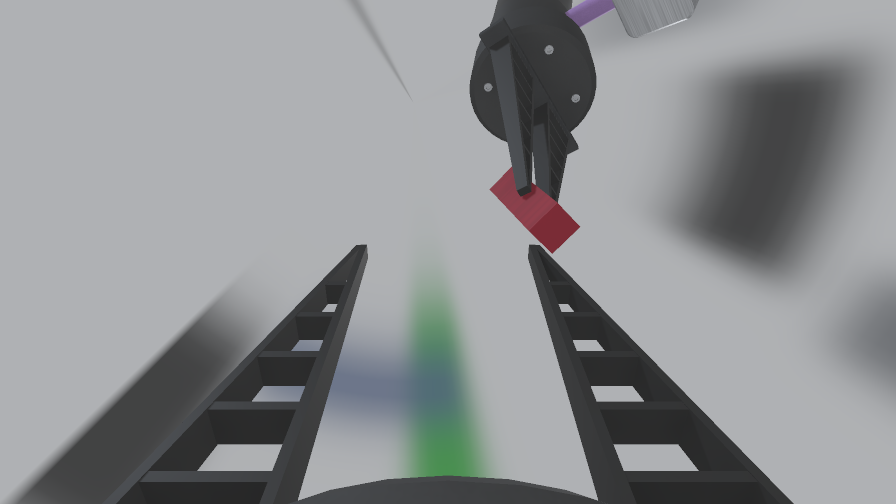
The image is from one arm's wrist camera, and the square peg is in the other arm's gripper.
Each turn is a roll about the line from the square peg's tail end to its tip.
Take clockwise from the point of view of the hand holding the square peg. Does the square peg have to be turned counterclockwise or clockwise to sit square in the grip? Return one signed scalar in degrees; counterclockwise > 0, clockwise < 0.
8
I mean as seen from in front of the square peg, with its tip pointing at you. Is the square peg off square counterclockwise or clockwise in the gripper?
counterclockwise
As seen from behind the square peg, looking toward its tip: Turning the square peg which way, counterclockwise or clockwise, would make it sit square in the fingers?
counterclockwise
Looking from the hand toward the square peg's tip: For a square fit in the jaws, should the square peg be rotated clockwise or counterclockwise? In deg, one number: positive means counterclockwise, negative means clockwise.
8
